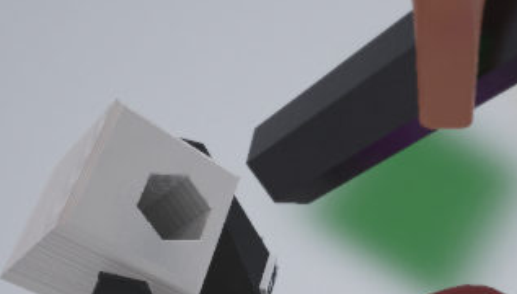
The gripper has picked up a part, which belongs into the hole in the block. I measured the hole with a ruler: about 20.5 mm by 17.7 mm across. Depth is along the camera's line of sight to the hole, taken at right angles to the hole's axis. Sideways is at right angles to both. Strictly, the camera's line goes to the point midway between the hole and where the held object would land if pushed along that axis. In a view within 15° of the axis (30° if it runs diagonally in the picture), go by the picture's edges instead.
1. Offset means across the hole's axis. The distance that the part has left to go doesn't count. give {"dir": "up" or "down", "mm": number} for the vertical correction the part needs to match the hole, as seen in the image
{"dir": "up", "mm": 5.8}
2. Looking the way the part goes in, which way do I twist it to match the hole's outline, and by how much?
Clockwise, 2°
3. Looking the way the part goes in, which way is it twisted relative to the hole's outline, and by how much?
Counterclockwise, 2°
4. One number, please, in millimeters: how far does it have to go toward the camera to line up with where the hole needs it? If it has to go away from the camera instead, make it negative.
+3.4 mm
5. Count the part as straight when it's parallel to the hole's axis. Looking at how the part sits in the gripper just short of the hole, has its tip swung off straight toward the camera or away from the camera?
Its tip has swung 6° toward the camera.
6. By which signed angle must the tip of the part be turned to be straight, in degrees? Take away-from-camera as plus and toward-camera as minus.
+6°
